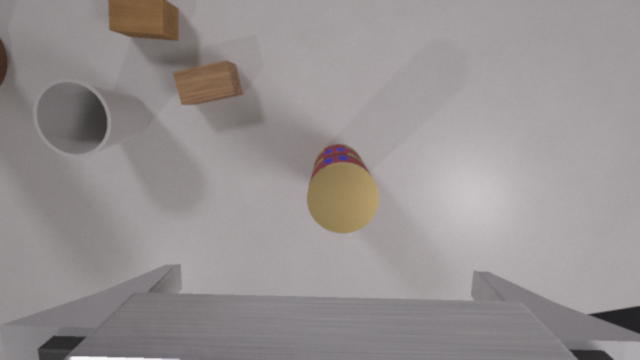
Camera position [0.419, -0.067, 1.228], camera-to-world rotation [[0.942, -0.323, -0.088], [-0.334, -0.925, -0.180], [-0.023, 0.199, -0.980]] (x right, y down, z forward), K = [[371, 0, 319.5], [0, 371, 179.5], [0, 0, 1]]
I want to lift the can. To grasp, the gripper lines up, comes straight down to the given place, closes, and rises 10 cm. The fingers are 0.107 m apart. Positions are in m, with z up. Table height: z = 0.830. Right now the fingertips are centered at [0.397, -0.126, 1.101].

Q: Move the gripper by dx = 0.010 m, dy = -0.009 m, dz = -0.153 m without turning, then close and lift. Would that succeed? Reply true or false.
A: true

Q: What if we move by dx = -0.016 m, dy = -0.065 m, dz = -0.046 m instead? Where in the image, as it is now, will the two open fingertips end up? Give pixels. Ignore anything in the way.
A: [237, 353] and [440, 358]

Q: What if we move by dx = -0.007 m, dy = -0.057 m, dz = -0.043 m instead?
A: [246, 340] and [455, 345]

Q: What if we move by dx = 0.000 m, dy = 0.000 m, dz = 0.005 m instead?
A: [175, 281] and [477, 288]

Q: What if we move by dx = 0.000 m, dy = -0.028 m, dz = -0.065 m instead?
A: [247, 267] and [440, 272]
